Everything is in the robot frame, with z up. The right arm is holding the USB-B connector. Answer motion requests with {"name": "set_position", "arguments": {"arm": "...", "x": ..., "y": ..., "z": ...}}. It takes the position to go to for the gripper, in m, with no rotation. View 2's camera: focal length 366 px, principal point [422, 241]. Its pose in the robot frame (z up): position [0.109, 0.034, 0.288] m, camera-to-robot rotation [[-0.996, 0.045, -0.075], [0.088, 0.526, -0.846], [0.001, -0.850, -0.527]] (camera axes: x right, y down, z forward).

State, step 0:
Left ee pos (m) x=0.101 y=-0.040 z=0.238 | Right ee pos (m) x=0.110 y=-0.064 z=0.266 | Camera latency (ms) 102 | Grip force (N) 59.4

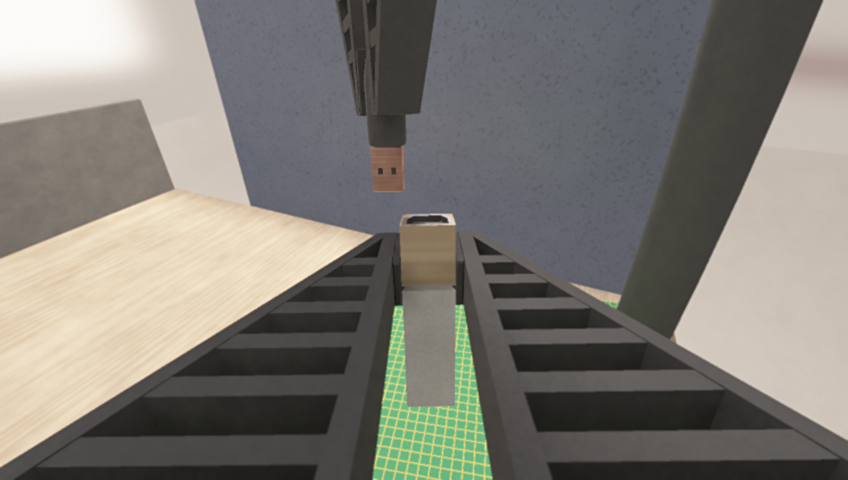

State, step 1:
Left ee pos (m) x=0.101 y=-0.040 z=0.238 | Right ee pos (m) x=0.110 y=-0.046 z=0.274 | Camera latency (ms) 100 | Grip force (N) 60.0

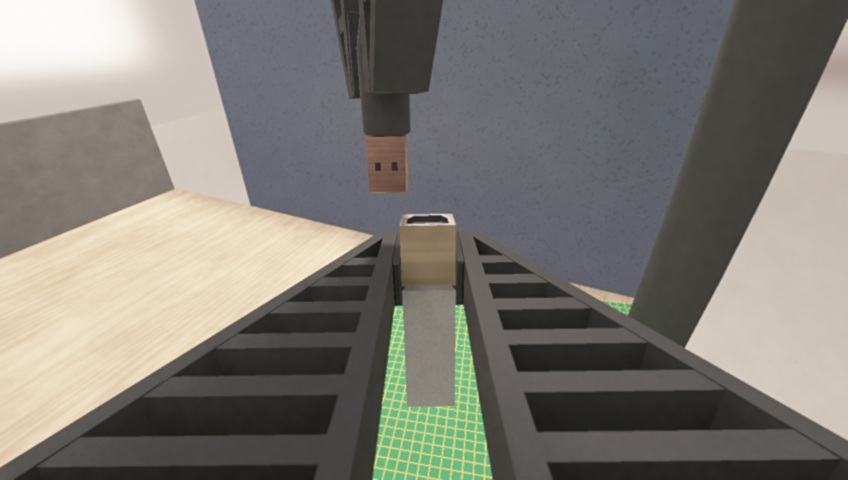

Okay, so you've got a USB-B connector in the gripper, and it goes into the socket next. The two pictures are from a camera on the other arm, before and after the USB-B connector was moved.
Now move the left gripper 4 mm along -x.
{"name": "set_position", "arguments": {"arm": "left", "x": 0.097, "y": -0.040, "z": 0.238}}
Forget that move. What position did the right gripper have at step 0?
x=0.110 y=-0.064 z=0.266
